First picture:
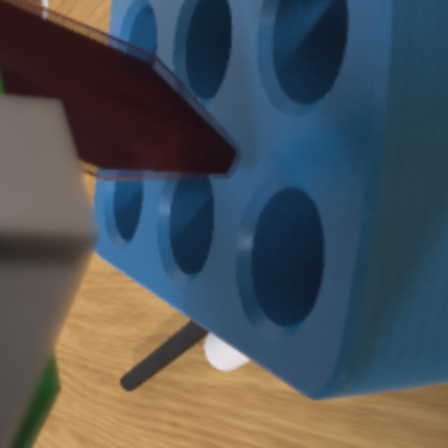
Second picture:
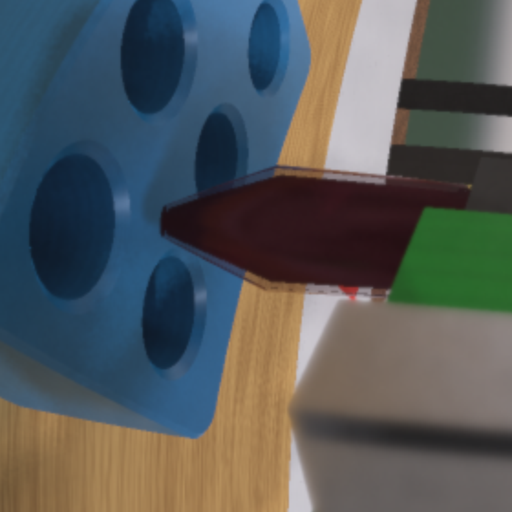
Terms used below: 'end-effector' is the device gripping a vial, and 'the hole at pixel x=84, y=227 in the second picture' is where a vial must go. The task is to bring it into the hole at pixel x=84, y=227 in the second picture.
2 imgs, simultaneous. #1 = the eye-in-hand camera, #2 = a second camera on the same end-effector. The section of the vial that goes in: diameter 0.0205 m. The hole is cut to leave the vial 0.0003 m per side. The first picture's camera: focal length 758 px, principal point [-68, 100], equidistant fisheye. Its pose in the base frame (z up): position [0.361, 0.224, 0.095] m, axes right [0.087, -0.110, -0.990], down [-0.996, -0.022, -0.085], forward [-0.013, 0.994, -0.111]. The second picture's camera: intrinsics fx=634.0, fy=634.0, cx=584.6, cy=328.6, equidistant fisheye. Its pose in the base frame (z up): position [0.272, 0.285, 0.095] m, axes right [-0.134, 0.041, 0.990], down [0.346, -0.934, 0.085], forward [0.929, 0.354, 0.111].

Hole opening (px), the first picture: [276, 257]
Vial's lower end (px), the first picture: [233, 162]
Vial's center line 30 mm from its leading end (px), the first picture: [57, 87]
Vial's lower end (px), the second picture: [163, 221]
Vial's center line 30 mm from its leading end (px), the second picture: [339, 233]
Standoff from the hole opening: 5 mm
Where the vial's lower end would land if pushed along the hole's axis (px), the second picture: [140, 220]
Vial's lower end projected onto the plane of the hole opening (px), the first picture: [259, 164]

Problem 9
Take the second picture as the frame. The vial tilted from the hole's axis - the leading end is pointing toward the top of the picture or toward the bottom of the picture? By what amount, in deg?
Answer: Up, 1°

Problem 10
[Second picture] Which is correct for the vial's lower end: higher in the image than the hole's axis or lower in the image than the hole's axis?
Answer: Higher

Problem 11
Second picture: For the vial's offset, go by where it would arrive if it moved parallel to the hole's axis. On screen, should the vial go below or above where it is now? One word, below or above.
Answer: below

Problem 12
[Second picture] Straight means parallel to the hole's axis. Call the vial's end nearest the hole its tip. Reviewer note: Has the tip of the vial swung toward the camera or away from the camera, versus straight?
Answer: The tip has swung 20° toward the camera.

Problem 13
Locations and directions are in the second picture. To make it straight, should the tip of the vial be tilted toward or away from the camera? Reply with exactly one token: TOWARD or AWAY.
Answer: AWAY

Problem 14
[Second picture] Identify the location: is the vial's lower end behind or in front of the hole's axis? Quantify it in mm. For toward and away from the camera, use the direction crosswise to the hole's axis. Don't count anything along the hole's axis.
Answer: Behind, 15 mm

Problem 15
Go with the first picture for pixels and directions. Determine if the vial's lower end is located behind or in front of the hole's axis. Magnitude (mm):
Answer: Behind, 6 mm

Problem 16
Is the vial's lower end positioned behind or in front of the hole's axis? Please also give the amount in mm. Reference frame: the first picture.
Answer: Behind, 6 mm
